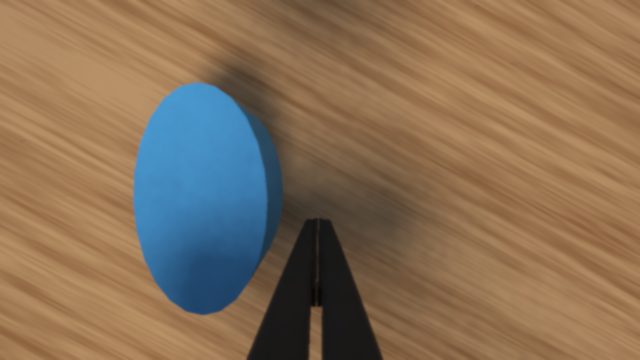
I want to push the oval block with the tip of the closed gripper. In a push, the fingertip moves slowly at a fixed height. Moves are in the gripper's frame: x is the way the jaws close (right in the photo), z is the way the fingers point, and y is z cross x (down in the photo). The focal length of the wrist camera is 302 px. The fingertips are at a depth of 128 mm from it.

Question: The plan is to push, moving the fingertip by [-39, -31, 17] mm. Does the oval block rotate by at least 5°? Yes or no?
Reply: Yes

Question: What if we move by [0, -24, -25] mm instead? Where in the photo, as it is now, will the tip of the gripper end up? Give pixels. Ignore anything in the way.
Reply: [318, 217]
